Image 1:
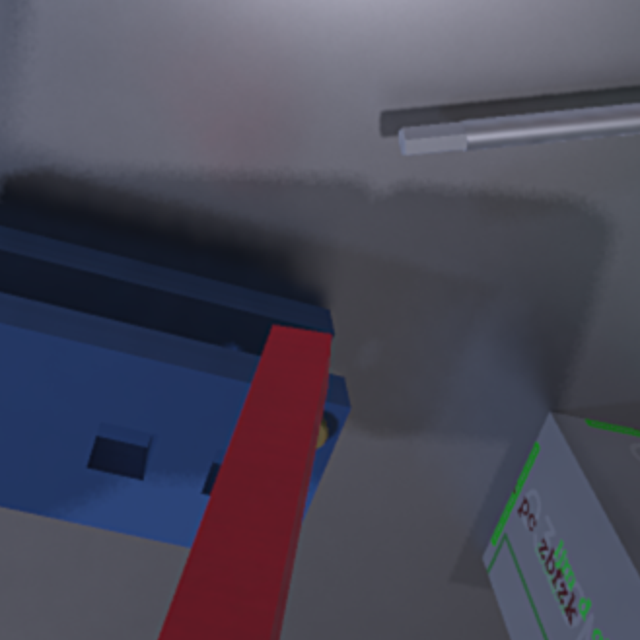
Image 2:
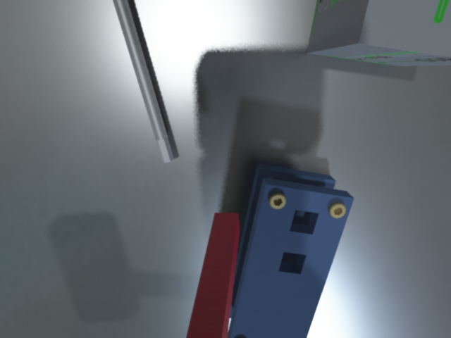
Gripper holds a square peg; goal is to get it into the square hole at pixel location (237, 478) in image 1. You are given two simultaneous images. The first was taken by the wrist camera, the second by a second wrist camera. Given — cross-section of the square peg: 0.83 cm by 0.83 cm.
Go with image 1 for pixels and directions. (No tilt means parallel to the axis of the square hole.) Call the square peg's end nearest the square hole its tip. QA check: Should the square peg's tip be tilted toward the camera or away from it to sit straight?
The tip should be tilted 11° toward the camera.
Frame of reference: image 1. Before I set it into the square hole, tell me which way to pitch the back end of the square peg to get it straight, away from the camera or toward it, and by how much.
Away from the camera by 11°
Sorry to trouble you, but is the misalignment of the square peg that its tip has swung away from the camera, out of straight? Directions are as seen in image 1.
Yes
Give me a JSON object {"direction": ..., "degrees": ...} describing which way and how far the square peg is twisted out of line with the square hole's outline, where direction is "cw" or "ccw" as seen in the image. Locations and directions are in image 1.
{"direction": "ccw", "degrees": 14}
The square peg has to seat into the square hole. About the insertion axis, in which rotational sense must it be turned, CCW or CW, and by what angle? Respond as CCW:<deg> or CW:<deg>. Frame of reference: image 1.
CW:14
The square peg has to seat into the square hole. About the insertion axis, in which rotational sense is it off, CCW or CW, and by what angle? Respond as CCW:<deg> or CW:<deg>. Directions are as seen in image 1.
CCW:14
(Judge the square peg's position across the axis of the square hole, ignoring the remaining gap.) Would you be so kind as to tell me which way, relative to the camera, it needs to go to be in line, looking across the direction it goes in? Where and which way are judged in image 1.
Away from the camera
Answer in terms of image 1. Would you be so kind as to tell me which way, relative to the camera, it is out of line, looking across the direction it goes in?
Toward the camera
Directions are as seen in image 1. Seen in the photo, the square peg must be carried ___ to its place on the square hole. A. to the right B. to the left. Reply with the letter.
B
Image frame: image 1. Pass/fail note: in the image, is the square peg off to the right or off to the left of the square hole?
Off to the right
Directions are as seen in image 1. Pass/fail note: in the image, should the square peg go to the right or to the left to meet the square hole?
To the left
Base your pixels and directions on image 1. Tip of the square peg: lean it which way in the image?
Left
